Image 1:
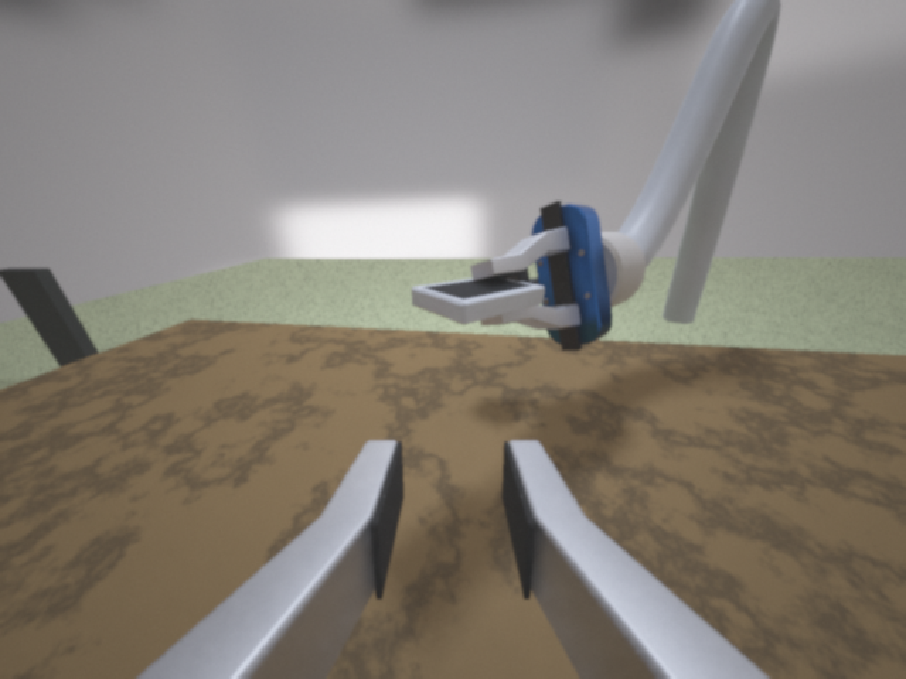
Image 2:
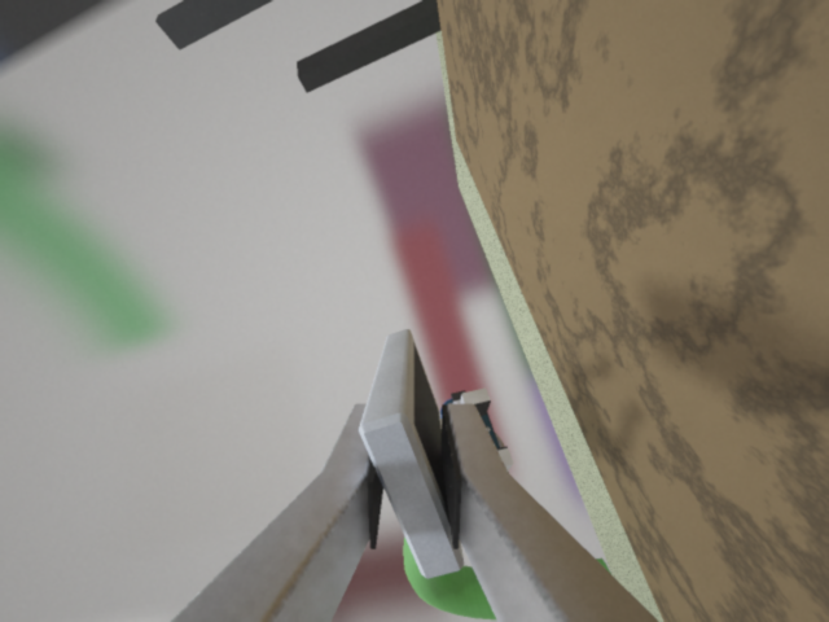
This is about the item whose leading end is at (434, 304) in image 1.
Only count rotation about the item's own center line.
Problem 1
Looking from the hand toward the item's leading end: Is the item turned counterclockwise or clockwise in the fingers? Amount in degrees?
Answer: counterclockwise, 19°
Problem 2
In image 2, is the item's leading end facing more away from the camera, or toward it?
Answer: away
